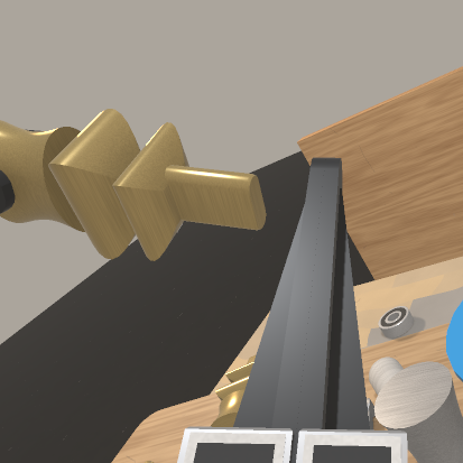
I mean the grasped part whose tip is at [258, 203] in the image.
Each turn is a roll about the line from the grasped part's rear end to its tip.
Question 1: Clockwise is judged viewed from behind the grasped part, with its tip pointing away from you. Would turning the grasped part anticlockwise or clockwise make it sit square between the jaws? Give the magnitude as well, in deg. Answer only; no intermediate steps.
18° anticlockwise
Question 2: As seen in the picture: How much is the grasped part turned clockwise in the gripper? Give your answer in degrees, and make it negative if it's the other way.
-18
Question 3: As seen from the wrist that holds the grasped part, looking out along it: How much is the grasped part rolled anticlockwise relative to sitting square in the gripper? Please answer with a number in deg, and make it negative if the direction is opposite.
-18
